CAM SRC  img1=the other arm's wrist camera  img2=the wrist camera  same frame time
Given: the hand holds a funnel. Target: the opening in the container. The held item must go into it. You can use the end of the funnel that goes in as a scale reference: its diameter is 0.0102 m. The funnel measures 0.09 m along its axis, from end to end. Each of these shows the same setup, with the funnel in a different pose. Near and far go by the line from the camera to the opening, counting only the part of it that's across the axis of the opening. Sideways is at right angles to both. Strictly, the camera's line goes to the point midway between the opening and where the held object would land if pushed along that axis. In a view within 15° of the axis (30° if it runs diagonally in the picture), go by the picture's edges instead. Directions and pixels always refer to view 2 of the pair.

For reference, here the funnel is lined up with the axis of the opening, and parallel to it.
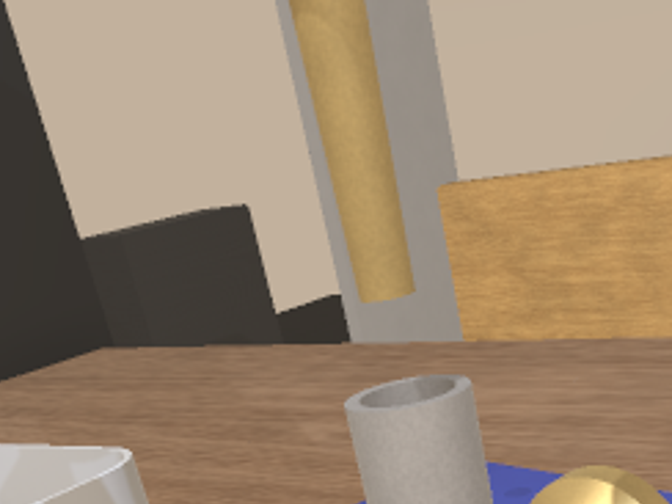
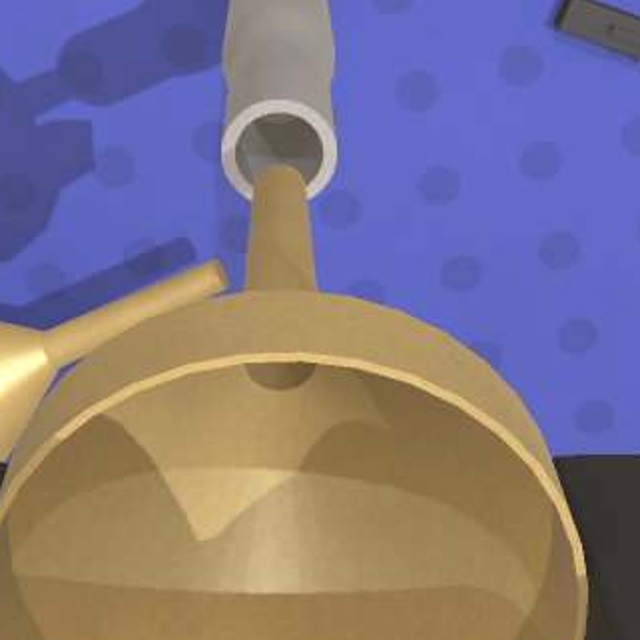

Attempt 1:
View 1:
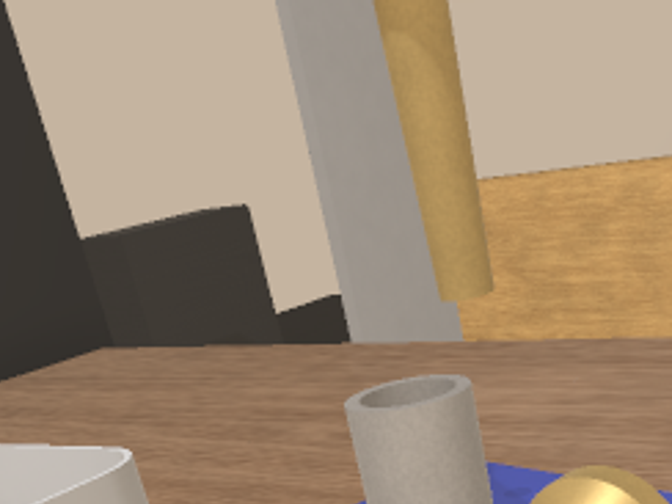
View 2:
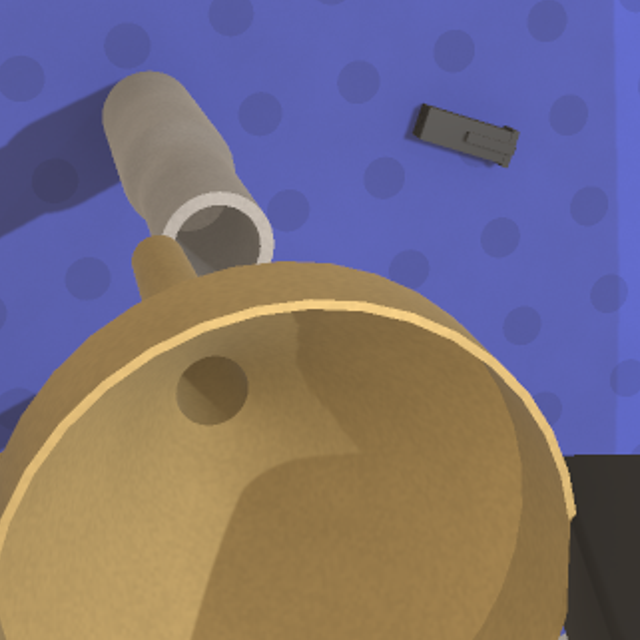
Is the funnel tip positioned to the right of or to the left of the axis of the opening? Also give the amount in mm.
Left, 9.6 mm
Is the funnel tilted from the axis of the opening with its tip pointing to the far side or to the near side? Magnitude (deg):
Near side, 1°
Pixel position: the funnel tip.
x=157, y=260
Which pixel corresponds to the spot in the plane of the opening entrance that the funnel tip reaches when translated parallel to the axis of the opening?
x=149, y=237
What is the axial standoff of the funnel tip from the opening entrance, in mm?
12.0 mm

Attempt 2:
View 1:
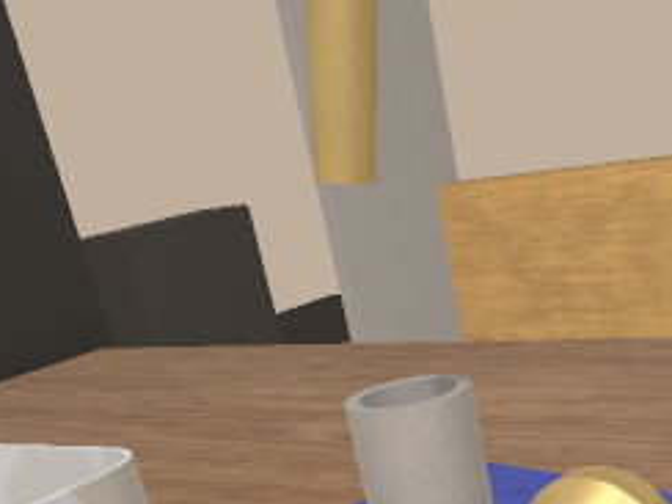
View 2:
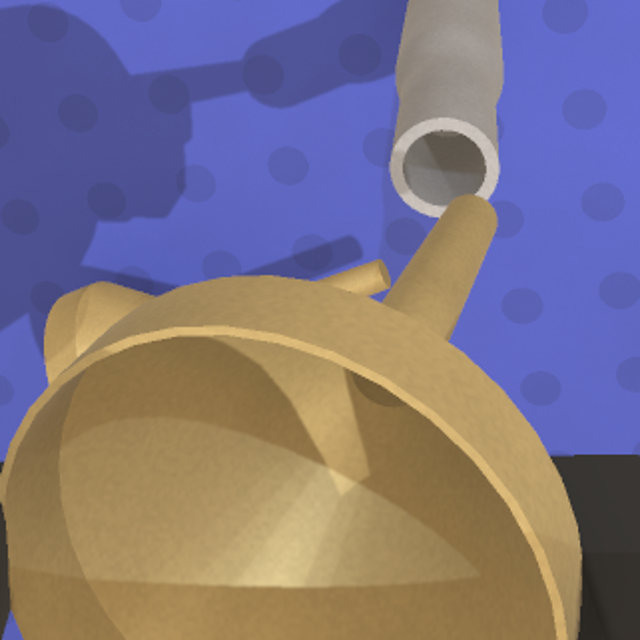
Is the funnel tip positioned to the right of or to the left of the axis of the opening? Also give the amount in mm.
Right, 4.6 mm
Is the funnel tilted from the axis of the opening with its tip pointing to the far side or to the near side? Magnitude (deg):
Far side, 3°
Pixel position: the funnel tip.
x=471, y=219
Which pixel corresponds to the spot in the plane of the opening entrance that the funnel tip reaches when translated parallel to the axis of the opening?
x=471, y=146
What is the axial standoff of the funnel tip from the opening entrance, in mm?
30.1 mm

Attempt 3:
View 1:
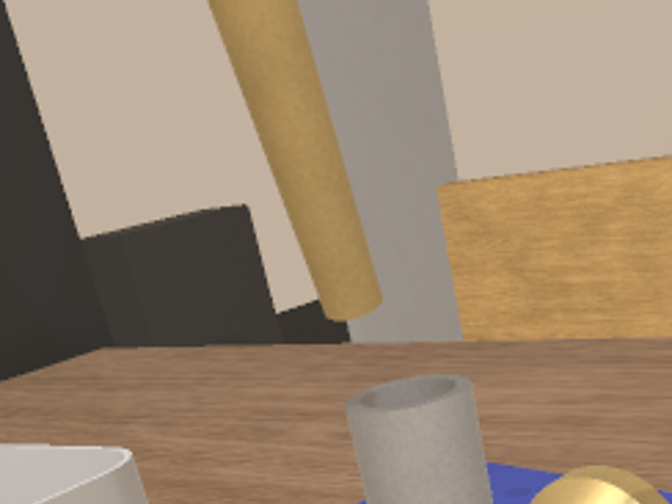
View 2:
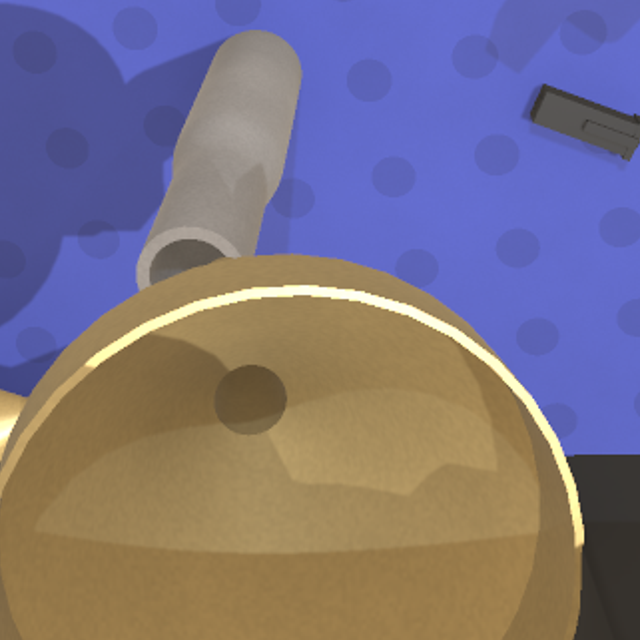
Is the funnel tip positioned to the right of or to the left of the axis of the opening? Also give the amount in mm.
Right, 5.7 mm
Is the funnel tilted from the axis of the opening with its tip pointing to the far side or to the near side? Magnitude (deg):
Far side, 14°
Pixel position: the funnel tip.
x=226, y=282
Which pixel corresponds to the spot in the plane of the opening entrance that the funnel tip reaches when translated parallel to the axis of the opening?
x=237, y=239
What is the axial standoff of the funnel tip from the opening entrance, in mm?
15.2 mm

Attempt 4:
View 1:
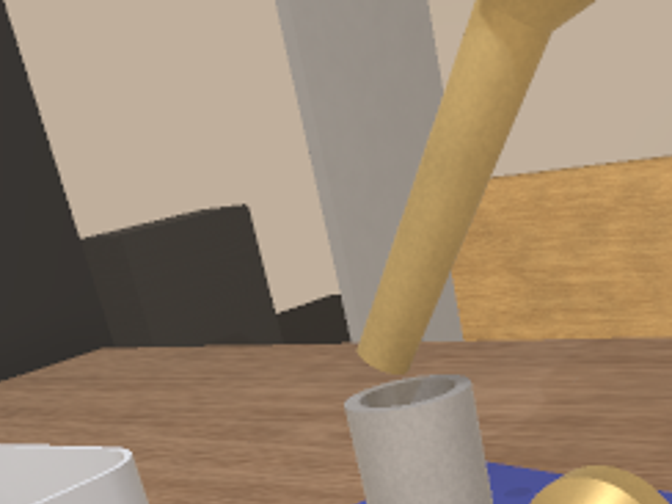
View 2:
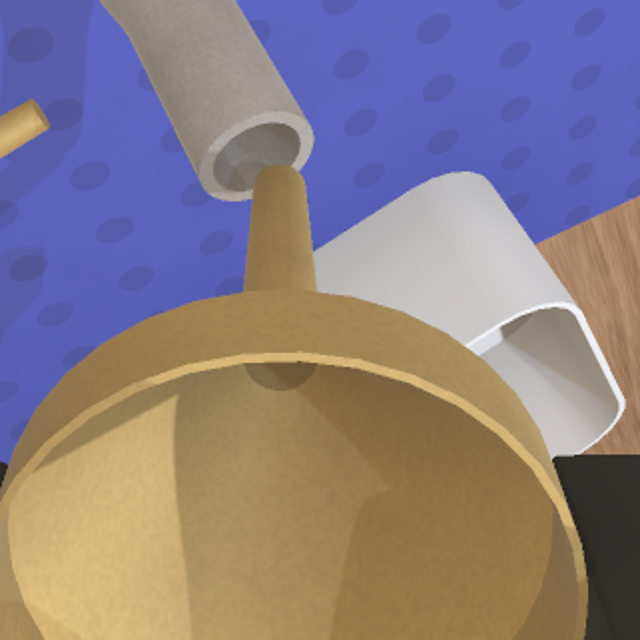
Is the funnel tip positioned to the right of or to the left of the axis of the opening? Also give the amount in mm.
Right, 0.7 mm
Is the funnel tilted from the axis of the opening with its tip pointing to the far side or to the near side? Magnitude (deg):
Far side, 33°
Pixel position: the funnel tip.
x=279, y=188
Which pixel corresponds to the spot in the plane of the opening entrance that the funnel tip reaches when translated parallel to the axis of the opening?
x=266, y=165
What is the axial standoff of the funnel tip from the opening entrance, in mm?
5.2 mm
